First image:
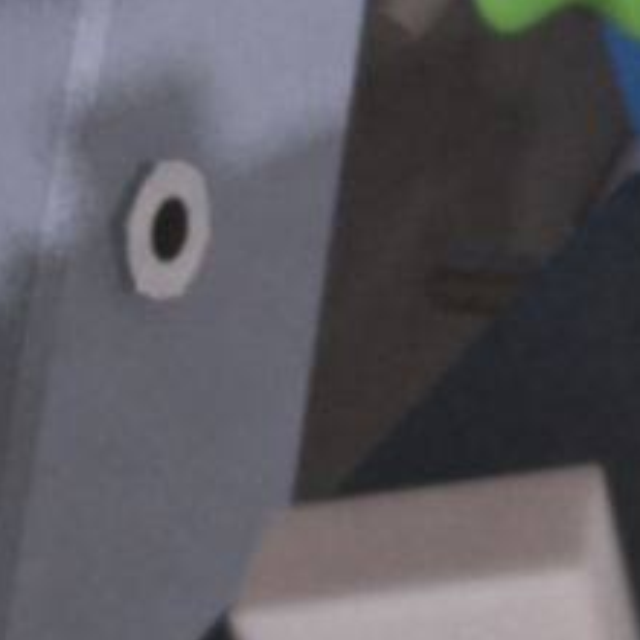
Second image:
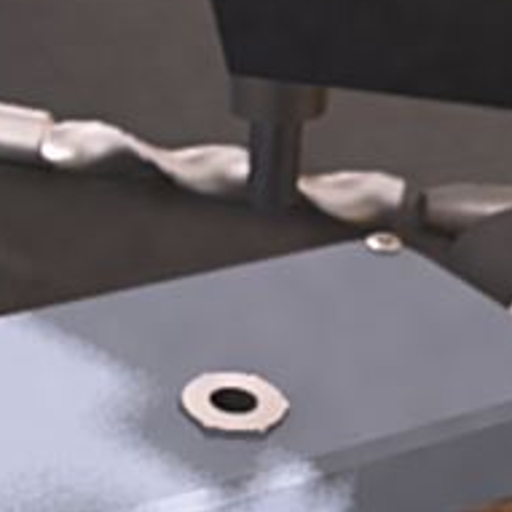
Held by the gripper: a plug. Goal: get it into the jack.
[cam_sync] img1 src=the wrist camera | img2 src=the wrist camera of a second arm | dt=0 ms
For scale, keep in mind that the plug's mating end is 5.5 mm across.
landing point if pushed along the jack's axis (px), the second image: [249, 400]
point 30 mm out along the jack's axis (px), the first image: [487, 263]
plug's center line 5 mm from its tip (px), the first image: [491, 284]
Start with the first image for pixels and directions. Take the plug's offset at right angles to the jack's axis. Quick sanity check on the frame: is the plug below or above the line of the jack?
Below
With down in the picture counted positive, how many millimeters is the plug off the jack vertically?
1.8 mm
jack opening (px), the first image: [169, 229]
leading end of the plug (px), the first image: [434, 280]
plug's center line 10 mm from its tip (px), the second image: [276, 117]
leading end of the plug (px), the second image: [271, 204]
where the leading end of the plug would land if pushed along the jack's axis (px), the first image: [162, 249]
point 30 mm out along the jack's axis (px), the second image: [258, 168]
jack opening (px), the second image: [233, 400]
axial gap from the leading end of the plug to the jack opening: 25.7 mm
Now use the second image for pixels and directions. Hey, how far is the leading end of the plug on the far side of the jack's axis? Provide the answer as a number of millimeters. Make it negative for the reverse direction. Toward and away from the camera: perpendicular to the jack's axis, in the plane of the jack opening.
0.6
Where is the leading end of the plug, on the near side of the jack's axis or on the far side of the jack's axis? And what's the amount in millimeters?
far side, 0.6 mm
